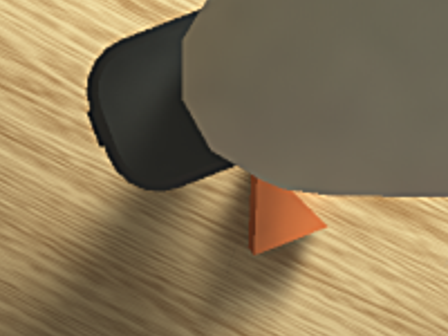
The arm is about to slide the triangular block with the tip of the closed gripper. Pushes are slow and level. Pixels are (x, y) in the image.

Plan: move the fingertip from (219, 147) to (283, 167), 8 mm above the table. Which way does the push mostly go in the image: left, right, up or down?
right

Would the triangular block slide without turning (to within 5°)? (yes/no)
no
